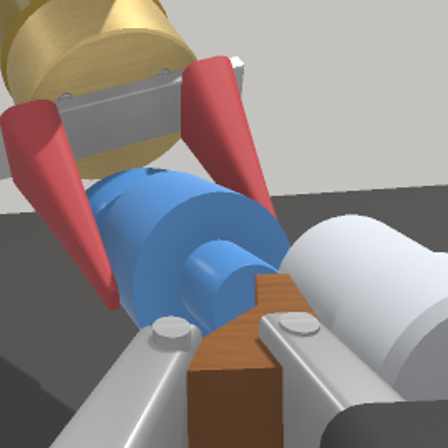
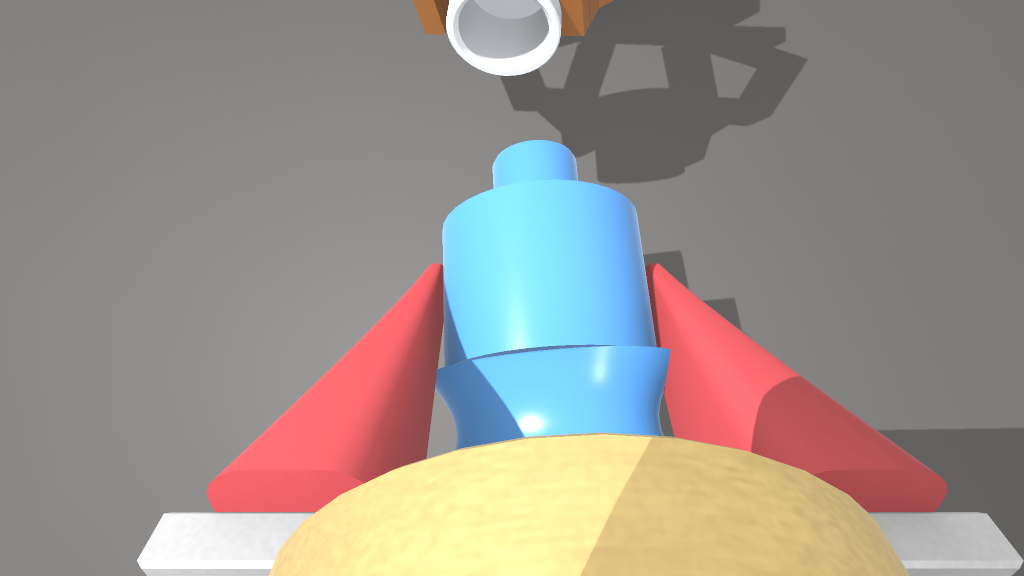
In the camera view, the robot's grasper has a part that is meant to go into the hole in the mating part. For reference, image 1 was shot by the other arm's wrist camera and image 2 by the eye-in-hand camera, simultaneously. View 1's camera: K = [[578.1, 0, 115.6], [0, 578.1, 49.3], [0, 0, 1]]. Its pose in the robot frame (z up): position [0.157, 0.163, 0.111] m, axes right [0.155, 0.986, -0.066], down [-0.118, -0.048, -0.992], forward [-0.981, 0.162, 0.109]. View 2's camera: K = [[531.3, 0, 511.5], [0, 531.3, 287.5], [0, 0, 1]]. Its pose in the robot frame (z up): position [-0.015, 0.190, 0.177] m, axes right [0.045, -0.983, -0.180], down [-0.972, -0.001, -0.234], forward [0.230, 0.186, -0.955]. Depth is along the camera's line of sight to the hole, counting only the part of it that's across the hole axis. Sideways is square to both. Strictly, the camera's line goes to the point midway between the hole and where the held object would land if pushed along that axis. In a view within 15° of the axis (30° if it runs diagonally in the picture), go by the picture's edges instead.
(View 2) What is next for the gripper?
Swing the part's back end 8 deg left and 4 deg closer to the camera, pivoting on its tip. Shift the part 9.4 mm left and 13.2 mm closer to the camera. Then slide it straight in.
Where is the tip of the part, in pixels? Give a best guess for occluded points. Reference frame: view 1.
(252, 308)
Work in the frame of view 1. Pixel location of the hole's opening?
(344, 289)
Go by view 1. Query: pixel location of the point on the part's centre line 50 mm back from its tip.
(165, 240)
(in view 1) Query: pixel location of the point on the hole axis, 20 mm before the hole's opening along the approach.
(288, 241)
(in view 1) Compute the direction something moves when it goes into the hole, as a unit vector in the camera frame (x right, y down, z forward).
[0.16, 0.06, -0.98]
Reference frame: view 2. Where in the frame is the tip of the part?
(534, 163)
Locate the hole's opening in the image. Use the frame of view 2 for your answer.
(503, 33)
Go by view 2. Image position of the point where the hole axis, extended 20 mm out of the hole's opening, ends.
(495, 104)
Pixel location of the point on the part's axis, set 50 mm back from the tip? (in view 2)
(551, 388)
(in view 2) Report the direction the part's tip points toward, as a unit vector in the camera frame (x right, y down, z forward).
[-0.06, -0.94, 0.33]
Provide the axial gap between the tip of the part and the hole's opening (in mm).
23.8 mm
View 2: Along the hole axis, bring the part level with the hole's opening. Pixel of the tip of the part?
(539, 82)
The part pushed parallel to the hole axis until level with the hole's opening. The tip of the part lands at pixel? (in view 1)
(310, 382)
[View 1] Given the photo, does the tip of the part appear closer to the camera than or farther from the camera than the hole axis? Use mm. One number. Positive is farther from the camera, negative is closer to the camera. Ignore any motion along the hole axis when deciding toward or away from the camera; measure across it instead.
7.2
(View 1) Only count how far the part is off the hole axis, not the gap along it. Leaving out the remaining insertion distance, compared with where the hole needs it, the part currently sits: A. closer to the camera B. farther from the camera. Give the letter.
B
